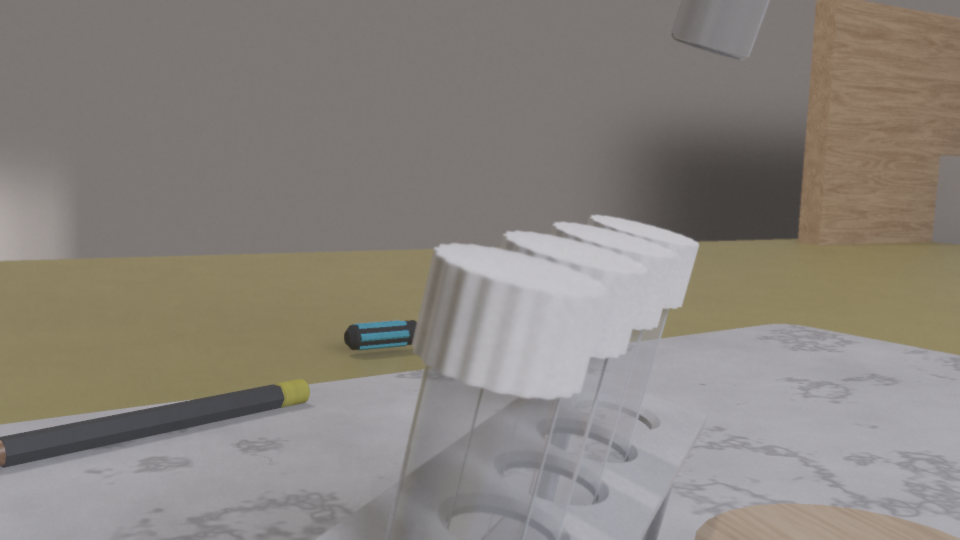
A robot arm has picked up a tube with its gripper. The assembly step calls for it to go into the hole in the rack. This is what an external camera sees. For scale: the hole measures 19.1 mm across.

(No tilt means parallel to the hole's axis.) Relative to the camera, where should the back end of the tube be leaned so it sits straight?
Away from the camera
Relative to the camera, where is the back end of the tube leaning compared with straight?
Toward the camera
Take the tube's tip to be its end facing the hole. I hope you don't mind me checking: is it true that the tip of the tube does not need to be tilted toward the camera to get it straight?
No
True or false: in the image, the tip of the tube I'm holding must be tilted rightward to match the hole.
True
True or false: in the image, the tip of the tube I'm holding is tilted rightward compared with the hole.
False
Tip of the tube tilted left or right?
Left
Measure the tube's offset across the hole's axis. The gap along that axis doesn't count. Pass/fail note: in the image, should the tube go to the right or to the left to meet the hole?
To the right
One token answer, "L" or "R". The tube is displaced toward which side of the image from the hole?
L
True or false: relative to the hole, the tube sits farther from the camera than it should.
True
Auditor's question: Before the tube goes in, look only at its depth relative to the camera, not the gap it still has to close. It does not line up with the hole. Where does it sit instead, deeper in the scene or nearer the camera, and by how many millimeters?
Deeper in the scene, 1.5 mm
